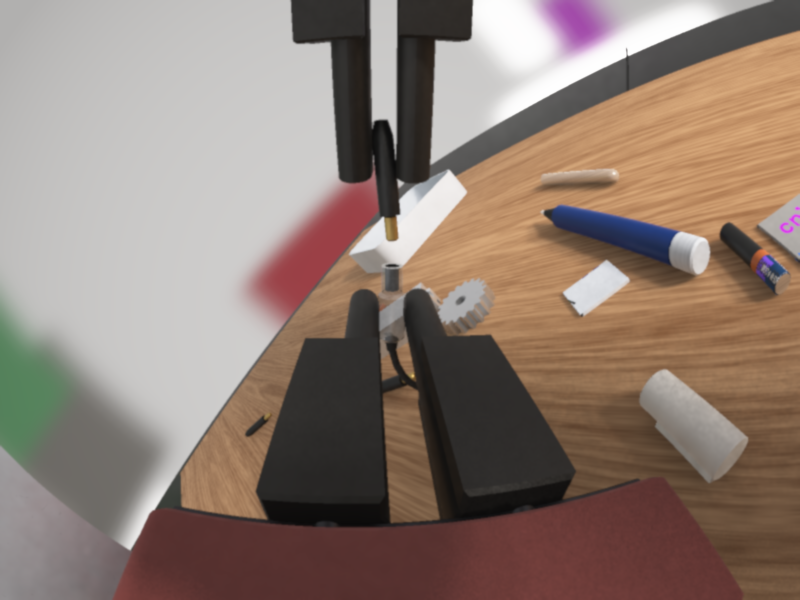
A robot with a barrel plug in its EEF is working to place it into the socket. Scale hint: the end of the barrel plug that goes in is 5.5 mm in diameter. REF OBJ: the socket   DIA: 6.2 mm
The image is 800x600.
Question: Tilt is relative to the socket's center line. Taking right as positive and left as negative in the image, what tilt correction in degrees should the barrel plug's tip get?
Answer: -6°
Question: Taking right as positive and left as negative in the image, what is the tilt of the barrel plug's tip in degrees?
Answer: 6°
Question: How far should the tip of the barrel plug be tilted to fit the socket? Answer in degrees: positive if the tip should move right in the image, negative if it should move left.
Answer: -6°
